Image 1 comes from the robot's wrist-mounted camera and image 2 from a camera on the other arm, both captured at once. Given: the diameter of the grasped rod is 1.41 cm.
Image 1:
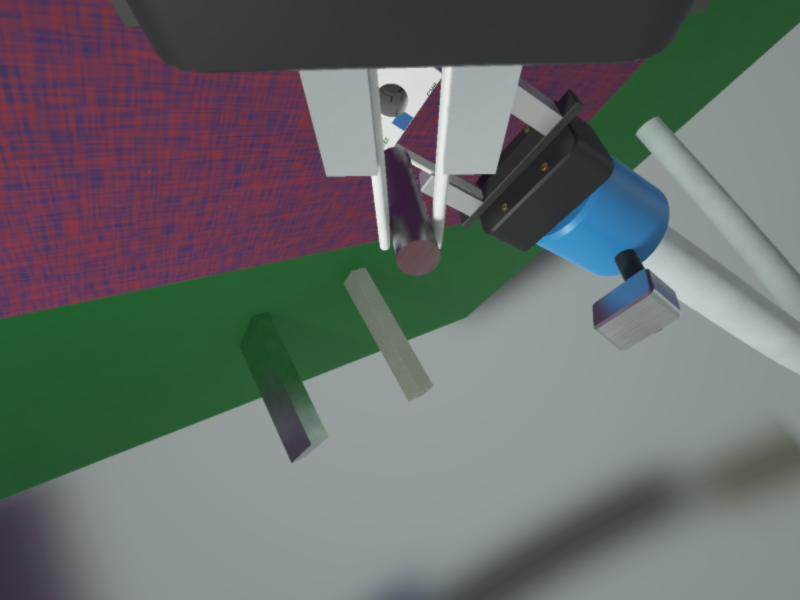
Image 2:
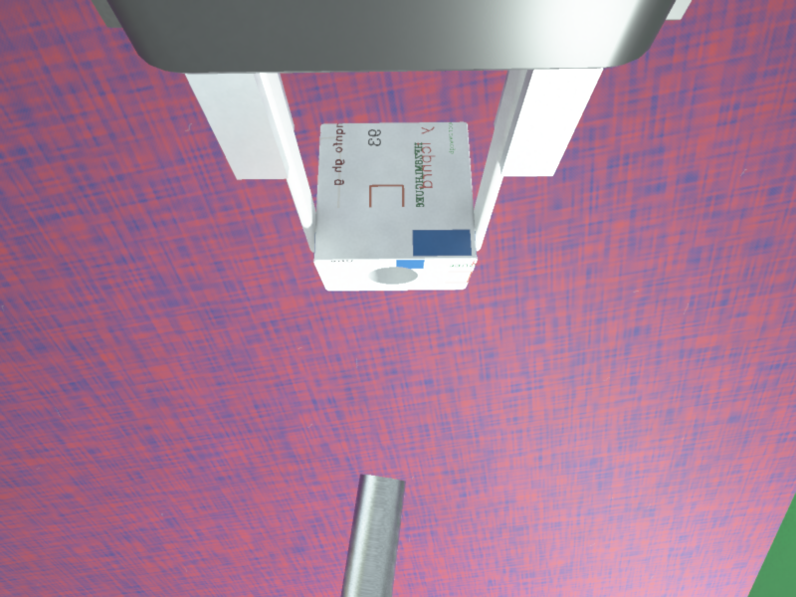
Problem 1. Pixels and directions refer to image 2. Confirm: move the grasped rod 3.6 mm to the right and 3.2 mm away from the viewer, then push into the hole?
Not yet. Tilt the grasped rod's back end 8.5 degrees to the right and 5.4 degrees away from the viewer, pivoting on its tip. Then make that move, and guide it straight in.
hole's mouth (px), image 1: (391, 100)
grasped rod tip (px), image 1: (394, 162)
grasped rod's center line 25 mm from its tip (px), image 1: (401, 191)
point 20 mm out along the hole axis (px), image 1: (389, 117)
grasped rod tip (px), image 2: (382, 477)
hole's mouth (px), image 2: (393, 276)
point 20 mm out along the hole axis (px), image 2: (393, 331)
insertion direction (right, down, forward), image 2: [-0.01, -0.95, 0.32]
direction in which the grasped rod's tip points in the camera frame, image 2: [0.14, -0.90, 0.40]
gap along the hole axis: 66.3 mm
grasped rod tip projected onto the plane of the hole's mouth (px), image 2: (382, 272)
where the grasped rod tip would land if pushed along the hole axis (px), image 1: (400, 98)

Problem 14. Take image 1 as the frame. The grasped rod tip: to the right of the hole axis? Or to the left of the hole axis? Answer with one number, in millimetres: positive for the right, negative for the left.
4.5

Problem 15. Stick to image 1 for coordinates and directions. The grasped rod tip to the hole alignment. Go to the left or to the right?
left

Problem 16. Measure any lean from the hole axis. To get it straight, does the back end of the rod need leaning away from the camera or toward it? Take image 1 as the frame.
Away from the camera
